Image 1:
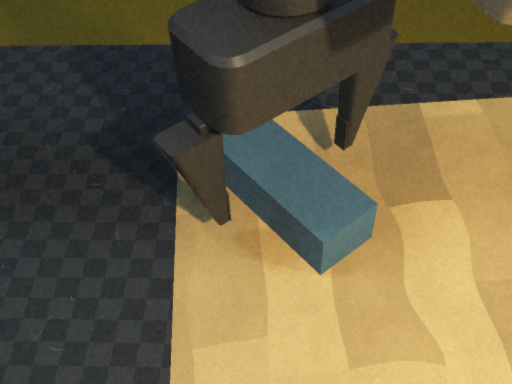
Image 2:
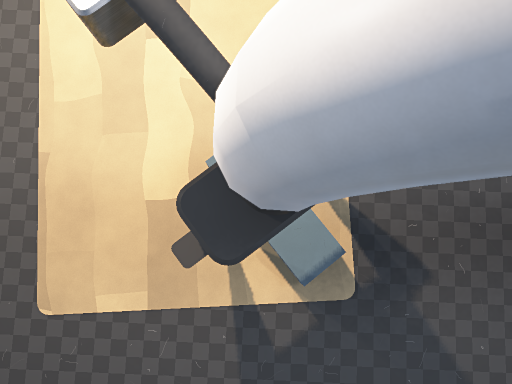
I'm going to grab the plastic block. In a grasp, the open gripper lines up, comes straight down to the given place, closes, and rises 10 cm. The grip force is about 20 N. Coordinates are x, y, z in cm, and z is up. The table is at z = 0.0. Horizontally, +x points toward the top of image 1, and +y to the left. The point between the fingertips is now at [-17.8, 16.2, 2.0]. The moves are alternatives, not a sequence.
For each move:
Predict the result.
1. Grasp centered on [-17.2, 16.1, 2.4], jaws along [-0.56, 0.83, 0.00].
It's held firmly, and lifts cleanly.
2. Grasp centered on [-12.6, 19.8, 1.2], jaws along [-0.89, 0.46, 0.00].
It slips out as the fingers close.
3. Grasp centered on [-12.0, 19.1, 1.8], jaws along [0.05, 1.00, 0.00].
It slips out as the fingers close.
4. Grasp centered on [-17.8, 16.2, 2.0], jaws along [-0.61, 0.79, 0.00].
It's held firmly, and lifts cleanly.
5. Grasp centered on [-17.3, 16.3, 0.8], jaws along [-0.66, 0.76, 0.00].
It's held firmly, and lifts cleanly.
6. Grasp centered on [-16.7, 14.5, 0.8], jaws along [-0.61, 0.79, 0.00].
It's held firmly, and lifts cleanly.
